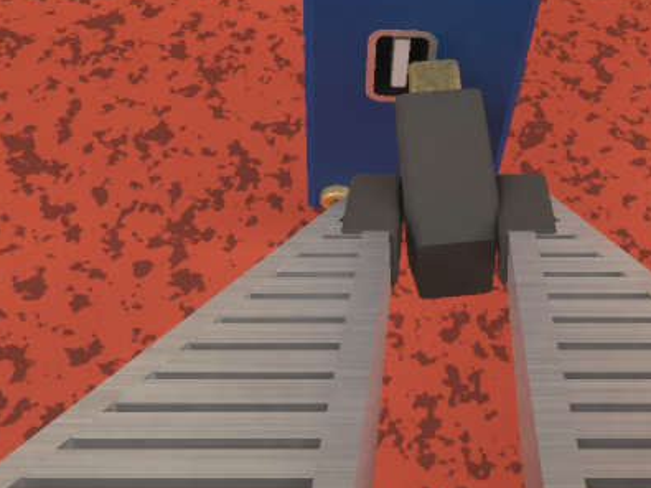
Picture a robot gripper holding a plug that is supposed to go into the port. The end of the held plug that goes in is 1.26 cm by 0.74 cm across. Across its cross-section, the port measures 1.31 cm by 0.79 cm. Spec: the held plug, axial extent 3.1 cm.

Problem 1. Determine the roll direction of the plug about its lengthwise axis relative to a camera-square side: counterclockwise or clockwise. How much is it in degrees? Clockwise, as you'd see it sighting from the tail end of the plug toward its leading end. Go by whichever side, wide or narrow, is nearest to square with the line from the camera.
4.1 deg clockwise
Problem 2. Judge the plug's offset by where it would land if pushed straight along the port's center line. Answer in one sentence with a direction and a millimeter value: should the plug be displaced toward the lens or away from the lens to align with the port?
It should be displaced 1.3 mm toward the lens.
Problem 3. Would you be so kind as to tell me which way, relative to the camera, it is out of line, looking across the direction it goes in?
Away from the camera
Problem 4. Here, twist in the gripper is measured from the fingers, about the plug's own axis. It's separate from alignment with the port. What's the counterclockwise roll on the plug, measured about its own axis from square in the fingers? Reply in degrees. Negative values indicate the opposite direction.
-0.4
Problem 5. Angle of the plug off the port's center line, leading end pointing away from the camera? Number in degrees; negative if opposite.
-3.8
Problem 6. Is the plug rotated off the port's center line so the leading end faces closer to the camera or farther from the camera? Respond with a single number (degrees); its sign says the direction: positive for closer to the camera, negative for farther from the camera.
3.8
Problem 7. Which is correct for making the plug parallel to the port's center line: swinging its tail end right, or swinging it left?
left
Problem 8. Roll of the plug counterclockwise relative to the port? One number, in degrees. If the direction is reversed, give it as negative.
6.0
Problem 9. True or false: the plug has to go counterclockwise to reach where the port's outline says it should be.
False.
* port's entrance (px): [400, 67]
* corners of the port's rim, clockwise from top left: [376, 34], [430, 37], [422, 97], [372, 95]
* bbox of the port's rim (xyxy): [372, 34, 430, 97]
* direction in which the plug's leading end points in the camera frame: [-0.11, -0.82, 0.56]
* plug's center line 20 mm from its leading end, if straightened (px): [437, 193]
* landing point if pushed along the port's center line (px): [432, 72]
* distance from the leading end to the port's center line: 5.0 mm
